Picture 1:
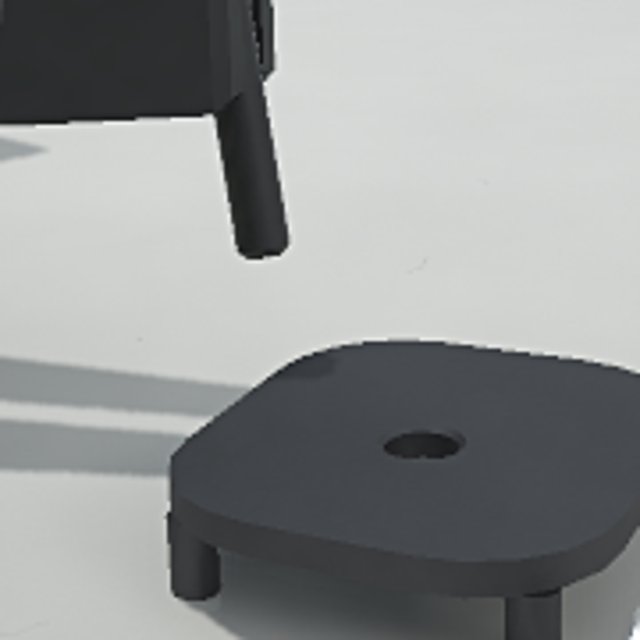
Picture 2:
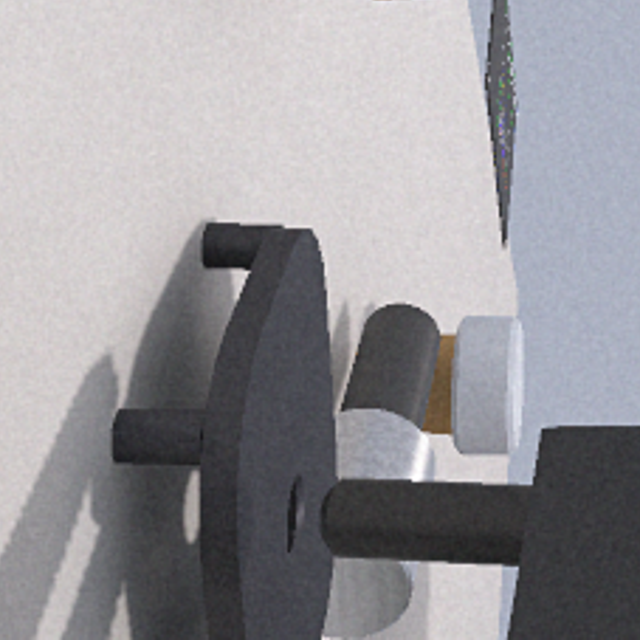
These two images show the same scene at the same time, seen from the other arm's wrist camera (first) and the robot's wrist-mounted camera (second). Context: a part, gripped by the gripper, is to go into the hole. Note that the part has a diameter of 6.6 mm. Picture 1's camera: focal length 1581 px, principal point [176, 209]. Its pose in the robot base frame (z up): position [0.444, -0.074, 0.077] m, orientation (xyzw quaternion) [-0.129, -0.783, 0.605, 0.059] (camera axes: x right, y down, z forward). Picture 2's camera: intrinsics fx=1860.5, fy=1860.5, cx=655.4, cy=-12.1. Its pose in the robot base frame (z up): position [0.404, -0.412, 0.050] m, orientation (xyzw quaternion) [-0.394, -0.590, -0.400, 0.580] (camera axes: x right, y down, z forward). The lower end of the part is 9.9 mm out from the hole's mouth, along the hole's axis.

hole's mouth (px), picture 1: [422, 441]
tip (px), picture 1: [265, 256]
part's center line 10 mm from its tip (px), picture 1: [251, 175]
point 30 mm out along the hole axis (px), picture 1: [414, 153]
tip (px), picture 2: [329, 516]
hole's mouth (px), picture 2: [295, 517]
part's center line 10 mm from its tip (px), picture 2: [440, 521]
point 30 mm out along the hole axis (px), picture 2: [582, 522]
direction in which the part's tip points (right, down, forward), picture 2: [-0.97, 0.03, 0.24]
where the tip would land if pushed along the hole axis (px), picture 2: [213, 514]
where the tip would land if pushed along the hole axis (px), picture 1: [269, 334]
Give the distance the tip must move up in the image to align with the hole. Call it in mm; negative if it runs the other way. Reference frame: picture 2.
-0.1
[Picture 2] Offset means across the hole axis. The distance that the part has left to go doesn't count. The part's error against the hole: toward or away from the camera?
Toward
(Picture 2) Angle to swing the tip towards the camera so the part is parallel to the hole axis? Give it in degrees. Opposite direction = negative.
13
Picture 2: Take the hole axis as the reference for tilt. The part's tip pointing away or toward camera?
away
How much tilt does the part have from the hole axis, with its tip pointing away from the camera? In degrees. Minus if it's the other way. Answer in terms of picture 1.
-11
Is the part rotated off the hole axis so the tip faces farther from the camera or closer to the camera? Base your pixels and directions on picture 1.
closer
